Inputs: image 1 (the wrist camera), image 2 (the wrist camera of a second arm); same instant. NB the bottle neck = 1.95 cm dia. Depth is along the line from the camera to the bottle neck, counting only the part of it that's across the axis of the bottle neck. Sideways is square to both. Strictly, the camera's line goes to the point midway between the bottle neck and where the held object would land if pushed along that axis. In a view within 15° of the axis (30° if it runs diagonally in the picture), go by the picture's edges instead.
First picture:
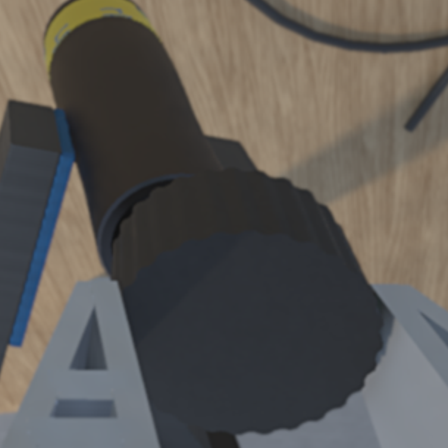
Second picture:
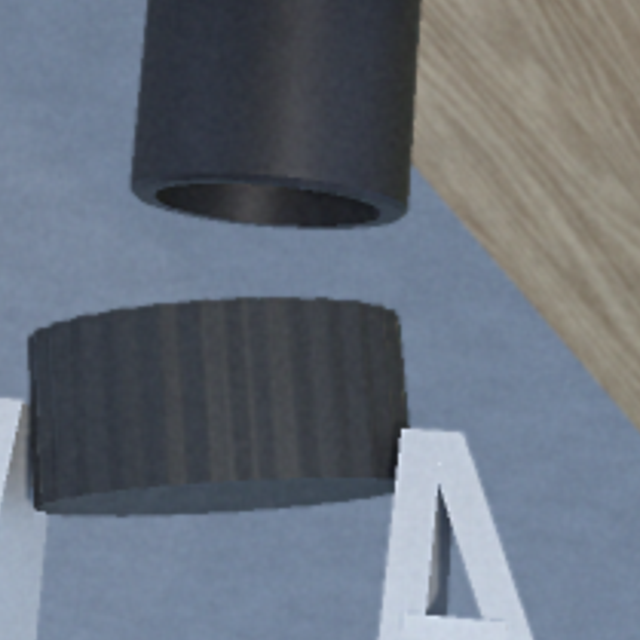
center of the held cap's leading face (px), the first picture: (227, 266)
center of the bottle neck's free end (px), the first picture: (174, 242)
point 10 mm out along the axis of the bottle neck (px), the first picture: (194, 295)
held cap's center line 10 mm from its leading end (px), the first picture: (240, 328)
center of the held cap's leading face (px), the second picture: (213, 329)
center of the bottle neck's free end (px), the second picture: (267, 205)
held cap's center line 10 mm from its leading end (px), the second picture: (222, 475)
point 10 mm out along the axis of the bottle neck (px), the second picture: (256, 350)
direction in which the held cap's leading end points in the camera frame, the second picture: [-0.06, -0.95, 0.31]
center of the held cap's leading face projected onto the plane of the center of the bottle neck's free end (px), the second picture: (223, 210)
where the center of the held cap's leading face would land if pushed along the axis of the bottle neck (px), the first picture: (206, 224)
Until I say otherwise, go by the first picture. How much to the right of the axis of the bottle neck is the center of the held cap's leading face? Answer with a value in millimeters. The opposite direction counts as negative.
4.6
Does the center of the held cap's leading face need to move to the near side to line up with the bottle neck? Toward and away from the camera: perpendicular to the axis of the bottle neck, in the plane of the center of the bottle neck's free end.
no
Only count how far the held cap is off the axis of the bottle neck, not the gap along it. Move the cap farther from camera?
Yes
